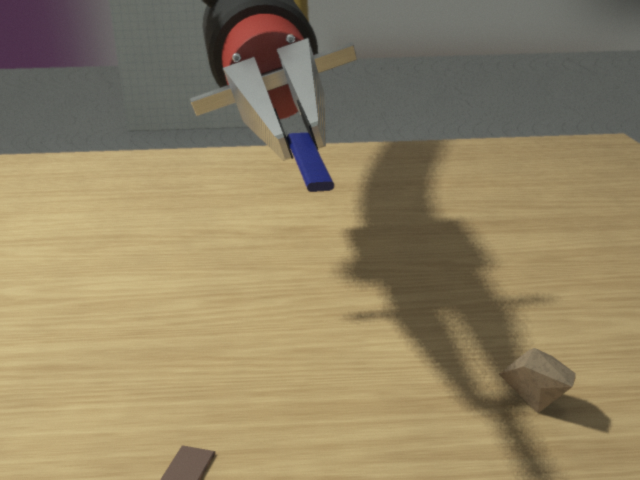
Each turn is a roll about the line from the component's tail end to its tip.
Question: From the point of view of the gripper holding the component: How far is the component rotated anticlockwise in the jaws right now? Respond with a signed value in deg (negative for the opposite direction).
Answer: 17
